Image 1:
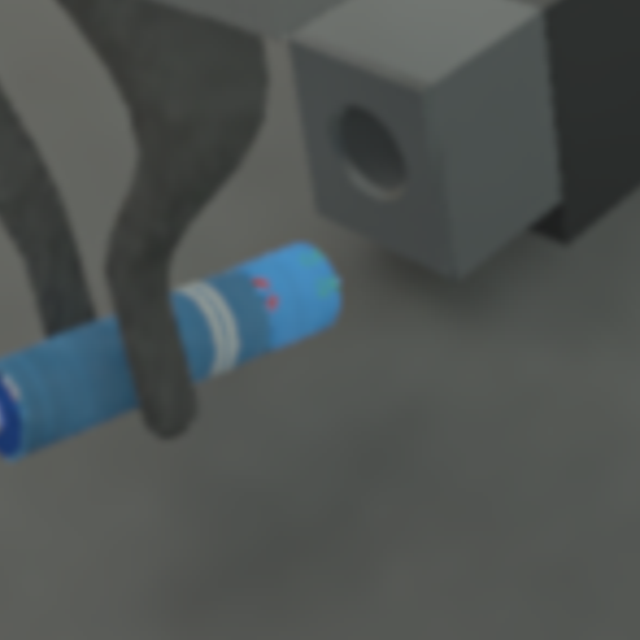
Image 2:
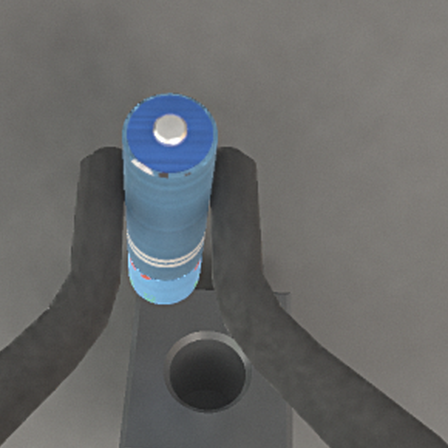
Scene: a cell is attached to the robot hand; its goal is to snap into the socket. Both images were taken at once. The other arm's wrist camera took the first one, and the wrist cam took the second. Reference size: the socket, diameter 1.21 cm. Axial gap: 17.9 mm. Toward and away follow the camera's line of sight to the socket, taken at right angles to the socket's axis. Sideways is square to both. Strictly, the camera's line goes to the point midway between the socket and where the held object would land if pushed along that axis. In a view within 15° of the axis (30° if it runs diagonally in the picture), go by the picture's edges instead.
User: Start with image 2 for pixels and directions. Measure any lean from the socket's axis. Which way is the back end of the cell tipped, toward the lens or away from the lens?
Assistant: Toward the lens

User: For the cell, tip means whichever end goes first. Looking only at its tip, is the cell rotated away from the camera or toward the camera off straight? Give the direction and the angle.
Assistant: Away from the camera, 13.2°

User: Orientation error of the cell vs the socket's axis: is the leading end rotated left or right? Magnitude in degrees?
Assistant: Left, 1.9°

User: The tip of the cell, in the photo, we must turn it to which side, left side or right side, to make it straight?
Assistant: right

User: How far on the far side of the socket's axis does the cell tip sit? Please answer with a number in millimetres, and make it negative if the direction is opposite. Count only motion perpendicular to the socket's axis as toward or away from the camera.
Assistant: +6.8

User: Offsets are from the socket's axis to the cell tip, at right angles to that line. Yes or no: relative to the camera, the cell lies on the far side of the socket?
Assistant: Yes
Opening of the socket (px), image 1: (367, 152)
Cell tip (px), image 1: (312, 285)
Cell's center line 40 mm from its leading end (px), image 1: (28, 400)
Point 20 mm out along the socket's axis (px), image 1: (253, 231)
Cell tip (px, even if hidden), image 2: (164, 270)
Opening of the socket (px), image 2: (207, 370)
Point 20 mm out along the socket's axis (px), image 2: (209, 303)
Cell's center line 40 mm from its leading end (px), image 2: (169, 149)
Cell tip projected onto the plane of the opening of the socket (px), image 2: (166, 331)
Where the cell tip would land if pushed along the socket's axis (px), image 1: (413, 211)

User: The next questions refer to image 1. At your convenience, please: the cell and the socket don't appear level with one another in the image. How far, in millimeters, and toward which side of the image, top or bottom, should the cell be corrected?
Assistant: Toward the top, 9.4 mm

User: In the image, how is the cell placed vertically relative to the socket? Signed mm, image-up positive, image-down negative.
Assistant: -9.4 mm
